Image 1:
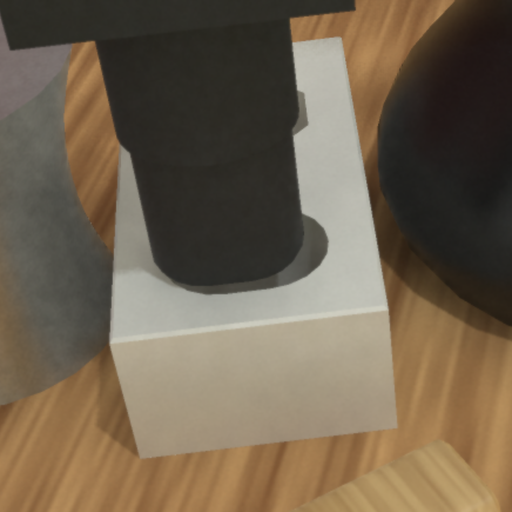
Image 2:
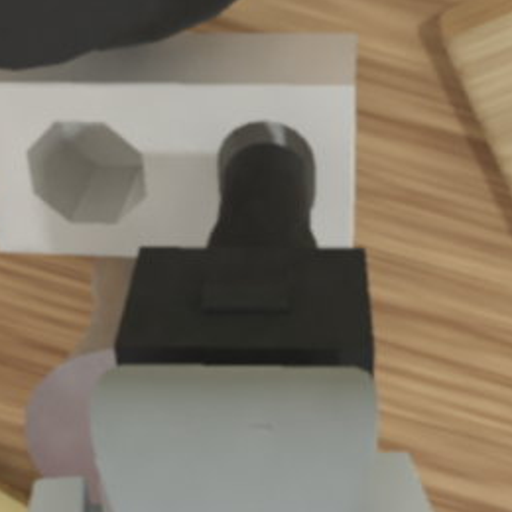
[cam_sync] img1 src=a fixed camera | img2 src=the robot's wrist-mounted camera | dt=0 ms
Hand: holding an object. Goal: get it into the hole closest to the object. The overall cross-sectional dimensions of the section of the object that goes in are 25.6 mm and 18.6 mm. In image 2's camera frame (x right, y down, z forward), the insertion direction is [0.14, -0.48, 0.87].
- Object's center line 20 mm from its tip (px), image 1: x=212, y=152
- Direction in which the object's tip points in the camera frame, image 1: [0.09, 0.68, 0.72]
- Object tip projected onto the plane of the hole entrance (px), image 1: x=229, y=253
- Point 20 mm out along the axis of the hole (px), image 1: x=229, y=152
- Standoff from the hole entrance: 1.3 mm
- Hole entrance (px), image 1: x=245, y=250
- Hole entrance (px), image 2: x=266, y=178
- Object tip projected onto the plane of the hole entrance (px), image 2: x=267, y=188
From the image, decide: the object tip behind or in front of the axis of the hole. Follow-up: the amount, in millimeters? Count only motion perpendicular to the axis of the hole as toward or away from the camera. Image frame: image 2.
2.6 mm behind
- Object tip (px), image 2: x=267, y=191
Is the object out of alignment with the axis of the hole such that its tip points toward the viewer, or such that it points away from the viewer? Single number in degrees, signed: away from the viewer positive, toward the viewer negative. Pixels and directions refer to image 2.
1
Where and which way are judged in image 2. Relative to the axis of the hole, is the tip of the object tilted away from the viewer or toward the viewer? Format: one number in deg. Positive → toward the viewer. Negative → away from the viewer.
-1
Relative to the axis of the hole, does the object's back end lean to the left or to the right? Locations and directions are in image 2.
Right
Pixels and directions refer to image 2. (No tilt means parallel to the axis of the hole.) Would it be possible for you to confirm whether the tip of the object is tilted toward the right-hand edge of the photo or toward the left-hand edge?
It is tilted toward the left-hand edge.
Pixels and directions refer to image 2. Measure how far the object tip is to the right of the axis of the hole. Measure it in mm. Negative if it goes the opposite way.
0.7
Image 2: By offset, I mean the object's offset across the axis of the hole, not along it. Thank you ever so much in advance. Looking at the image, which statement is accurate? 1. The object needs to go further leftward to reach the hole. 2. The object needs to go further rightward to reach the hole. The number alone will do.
1
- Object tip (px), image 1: x=228, y=247
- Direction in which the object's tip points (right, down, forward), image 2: [0.08, -0.47, 0.88]
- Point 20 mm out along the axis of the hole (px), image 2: x=257, y=230
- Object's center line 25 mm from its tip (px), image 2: x=262, y=258
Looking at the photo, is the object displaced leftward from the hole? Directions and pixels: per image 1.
Yes
